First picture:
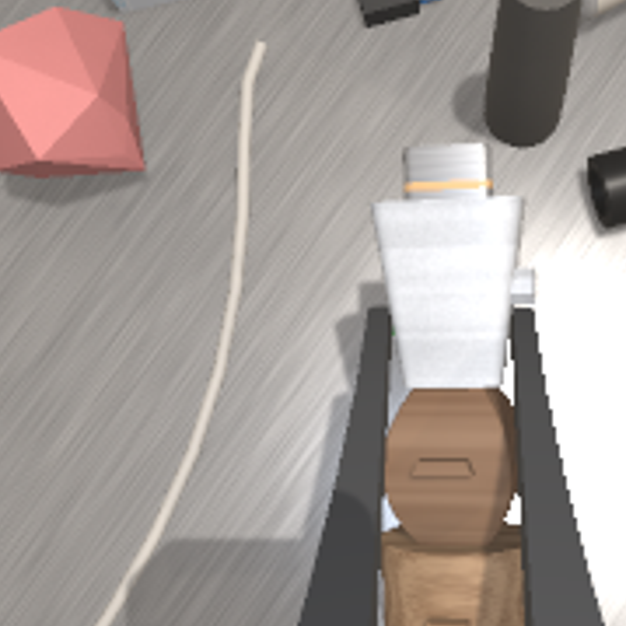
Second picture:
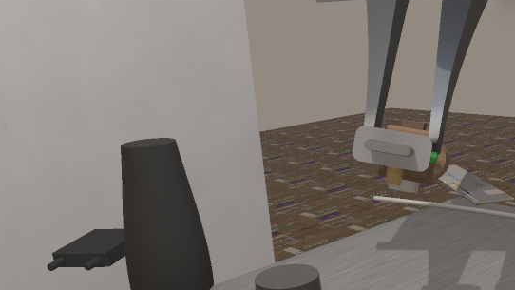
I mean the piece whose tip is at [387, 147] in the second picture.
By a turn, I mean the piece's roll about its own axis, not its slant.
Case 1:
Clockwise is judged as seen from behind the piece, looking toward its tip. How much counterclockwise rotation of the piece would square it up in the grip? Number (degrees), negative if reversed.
-11

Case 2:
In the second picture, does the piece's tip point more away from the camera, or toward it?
toward

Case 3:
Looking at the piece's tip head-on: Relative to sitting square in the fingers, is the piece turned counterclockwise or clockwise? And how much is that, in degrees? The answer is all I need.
11 deg clockwise
